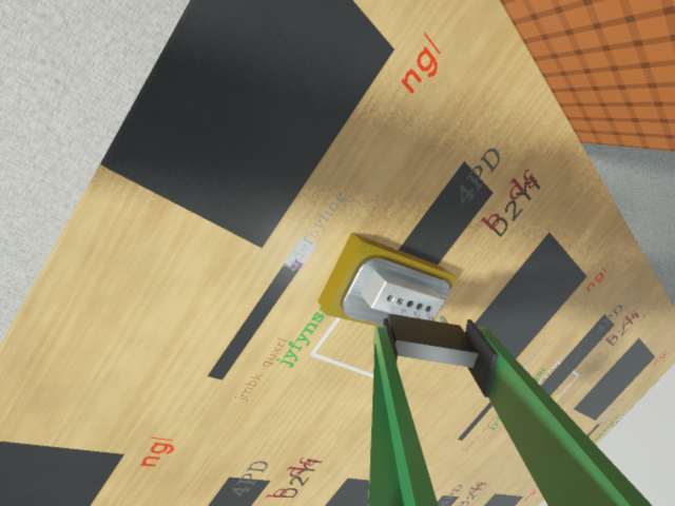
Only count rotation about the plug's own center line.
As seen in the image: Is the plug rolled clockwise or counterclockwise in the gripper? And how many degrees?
10° clockwise
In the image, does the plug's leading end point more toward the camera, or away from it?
away
